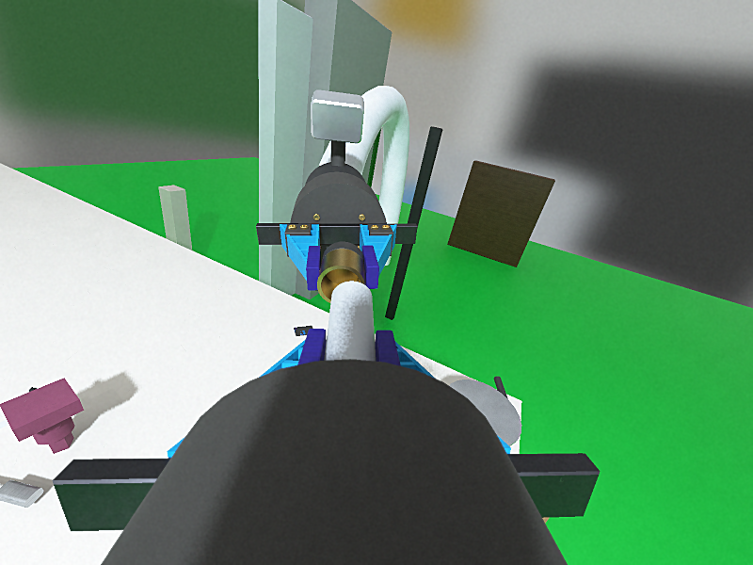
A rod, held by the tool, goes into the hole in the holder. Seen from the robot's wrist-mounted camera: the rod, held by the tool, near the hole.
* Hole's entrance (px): (341, 286)
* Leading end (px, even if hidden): (352, 296)
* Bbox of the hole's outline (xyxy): [321, 268, 361, 302]
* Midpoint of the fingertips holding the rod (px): (350, 345)
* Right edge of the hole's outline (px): (361, 287)
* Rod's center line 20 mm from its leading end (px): (351, 320)
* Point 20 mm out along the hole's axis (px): (339, 308)
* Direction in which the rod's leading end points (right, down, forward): [-0.05, -0.55, 0.83]
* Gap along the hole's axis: 7 mm
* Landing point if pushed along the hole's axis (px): (352, 289)
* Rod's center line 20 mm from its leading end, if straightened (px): (351, 319)
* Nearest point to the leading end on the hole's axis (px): (340, 292)

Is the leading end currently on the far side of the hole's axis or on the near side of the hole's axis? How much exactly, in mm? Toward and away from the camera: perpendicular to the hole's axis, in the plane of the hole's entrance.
Far side, 2 mm

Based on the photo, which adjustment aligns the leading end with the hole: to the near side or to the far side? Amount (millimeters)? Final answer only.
Near side, 2 mm
